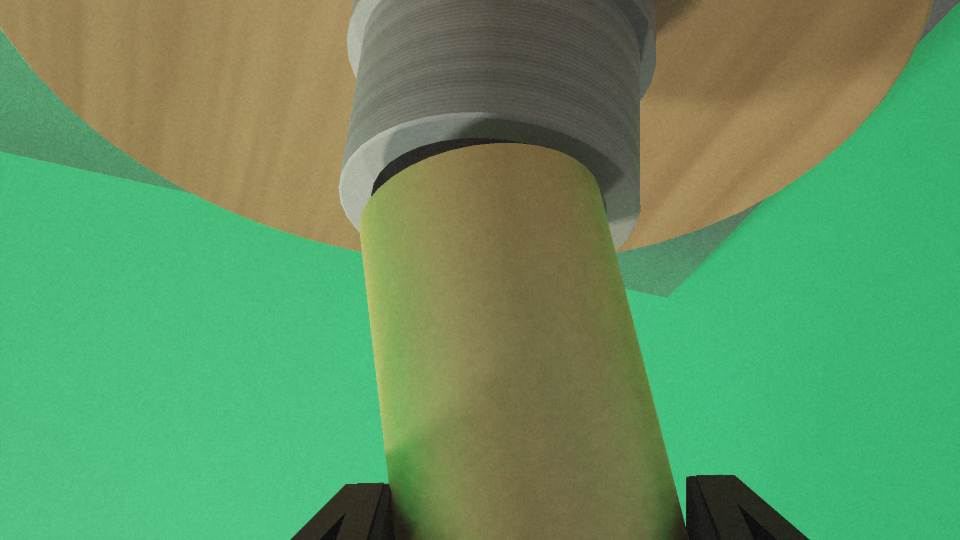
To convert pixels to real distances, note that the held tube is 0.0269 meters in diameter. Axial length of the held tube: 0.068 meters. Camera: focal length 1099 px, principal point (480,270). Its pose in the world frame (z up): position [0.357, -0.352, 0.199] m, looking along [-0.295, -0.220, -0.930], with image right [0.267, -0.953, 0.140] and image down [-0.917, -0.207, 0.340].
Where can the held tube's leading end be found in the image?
(480,218)
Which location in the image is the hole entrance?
(488,209)
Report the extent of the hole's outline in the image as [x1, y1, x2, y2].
[371, 137, 606, 269]
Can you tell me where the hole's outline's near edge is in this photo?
(494,138)
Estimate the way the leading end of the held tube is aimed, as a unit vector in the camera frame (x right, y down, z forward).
[-0.15, -0.85, 0.51]
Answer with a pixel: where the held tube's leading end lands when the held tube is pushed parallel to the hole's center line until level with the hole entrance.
(483,182)
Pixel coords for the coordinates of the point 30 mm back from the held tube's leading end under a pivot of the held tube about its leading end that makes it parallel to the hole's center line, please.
(458,478)
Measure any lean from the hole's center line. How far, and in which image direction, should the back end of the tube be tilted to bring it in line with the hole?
13° to the left
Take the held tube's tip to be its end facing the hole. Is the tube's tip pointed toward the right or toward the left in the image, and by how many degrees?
Toward the left, 13°
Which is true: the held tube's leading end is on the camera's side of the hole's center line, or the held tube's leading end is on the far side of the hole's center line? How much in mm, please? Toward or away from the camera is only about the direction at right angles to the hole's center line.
Camera's side, 5.4 mm
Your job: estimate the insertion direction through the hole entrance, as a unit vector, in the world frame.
[0.66, 0.00, -0.75]
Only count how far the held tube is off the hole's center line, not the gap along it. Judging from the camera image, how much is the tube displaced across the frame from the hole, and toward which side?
0.8 mm toward the left
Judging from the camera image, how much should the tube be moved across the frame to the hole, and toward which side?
0.8 mm toward the right
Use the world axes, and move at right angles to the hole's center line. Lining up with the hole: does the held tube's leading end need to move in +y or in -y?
-y
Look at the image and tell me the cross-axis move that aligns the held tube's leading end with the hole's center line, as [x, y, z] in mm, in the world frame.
[-3.7, -2.1, -3.3]
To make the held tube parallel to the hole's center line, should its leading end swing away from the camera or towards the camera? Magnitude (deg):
Towards, 1°
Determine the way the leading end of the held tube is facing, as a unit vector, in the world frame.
[0.59, 0.21, -0.78]
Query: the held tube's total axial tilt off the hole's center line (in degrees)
13°
